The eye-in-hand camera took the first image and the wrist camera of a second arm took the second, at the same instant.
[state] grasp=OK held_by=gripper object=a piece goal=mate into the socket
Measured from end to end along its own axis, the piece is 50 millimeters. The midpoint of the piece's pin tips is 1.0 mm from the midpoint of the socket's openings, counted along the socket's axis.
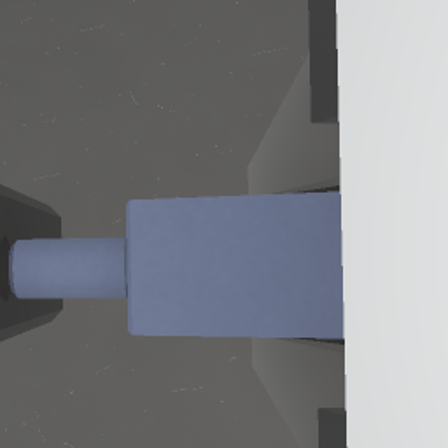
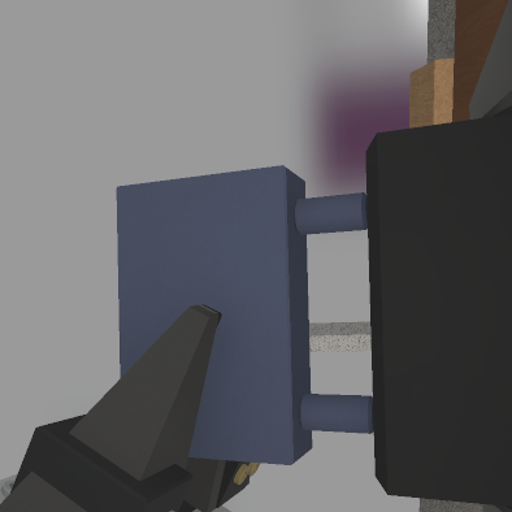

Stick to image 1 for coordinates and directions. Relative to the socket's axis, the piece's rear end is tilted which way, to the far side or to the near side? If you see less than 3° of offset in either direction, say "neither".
neither
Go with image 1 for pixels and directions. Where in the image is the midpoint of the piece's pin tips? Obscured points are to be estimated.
(40, 268)
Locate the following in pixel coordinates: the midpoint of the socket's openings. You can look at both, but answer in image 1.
(33, 268)
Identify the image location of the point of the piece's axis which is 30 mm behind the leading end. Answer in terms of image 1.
(277, 265)
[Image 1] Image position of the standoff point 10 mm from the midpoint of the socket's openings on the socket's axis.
(106, 267)
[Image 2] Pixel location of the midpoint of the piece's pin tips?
(371, 312)
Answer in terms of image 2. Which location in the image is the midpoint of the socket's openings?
(376, 312)
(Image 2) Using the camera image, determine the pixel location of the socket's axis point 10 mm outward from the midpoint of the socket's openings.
(322, 313)
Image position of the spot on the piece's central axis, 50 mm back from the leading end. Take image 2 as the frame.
(136, 318)
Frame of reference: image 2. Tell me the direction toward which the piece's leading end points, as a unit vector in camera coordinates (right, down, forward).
[0.91, -0.03, -0.40]
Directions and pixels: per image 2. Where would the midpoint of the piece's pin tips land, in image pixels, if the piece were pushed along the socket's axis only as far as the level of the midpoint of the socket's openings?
(376, 312)
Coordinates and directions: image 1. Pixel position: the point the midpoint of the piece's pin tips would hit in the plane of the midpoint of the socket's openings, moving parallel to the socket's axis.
(33, 268)
